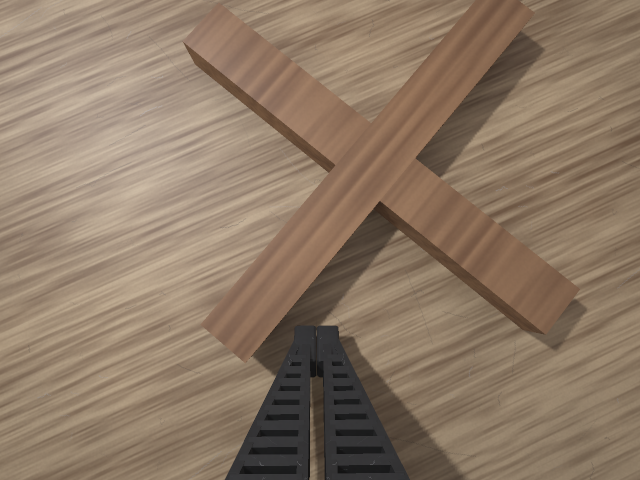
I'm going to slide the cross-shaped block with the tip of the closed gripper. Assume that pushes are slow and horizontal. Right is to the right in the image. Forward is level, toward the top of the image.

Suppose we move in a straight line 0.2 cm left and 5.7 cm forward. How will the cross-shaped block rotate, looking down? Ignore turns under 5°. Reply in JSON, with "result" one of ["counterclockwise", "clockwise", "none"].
{"result": "clockwise"}

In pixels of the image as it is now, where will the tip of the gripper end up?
(310, 169)

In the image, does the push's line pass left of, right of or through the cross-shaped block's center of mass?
Left of it

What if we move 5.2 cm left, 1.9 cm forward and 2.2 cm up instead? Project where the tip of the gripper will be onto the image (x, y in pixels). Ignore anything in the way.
(135, 274)

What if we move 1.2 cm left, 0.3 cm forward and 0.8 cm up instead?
(280, 328)
